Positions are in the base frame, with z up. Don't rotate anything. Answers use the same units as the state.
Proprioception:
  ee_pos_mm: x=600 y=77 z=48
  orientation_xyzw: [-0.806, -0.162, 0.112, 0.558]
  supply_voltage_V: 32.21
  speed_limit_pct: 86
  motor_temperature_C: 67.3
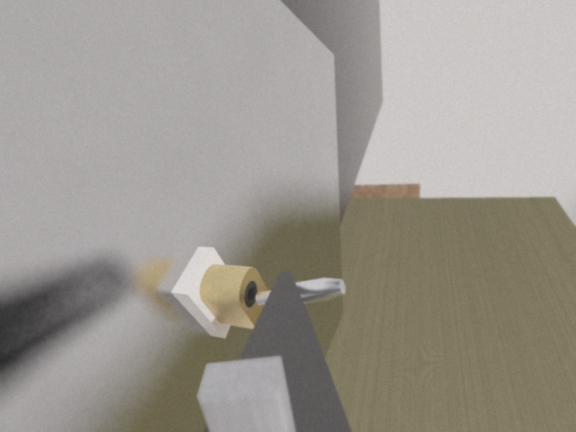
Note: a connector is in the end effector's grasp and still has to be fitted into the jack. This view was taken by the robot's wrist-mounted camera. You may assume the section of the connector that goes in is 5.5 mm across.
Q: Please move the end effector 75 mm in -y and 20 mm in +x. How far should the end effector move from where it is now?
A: x=20 y=-75 z=0
